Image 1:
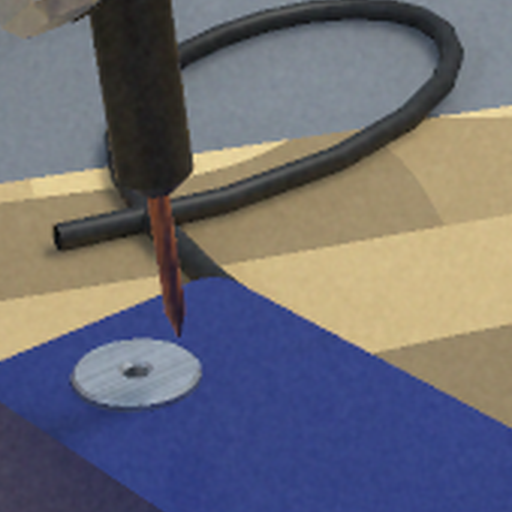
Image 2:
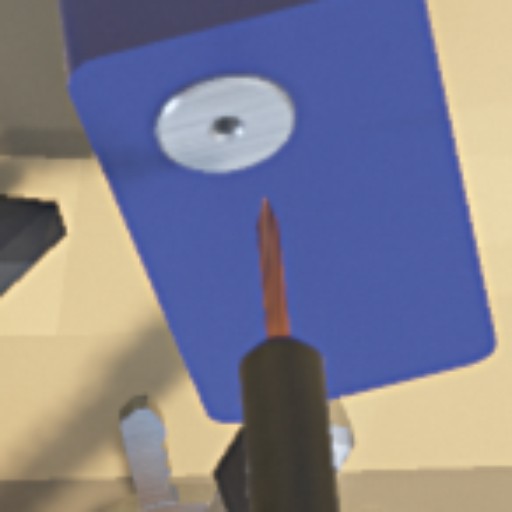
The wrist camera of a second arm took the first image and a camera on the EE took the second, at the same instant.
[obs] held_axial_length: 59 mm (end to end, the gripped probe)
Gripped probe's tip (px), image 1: (179, 336)
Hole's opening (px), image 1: (135, 369)
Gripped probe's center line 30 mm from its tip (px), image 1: (138, 65)
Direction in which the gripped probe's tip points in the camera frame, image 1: [0.08, 0.83, 0.55]
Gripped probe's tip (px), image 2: (265, 198)
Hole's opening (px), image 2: (226, 128)
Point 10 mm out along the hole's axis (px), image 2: (241, 210)
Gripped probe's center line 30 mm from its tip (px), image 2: (291, 475)
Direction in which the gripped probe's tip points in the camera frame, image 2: [-0.07, -0.71, 0.70]
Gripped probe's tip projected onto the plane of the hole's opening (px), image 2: (256, 156)
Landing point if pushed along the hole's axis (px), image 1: (181, 381)

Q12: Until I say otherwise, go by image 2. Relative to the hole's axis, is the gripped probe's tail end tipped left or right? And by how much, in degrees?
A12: Left, 4.6°

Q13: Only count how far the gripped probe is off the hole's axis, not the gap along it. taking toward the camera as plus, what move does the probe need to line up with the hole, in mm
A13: +5.1 mm

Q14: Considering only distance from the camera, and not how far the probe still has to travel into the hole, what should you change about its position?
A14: Move it closer to the camera

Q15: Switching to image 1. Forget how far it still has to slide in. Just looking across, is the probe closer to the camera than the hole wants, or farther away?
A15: closer

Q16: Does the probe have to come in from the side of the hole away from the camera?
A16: No
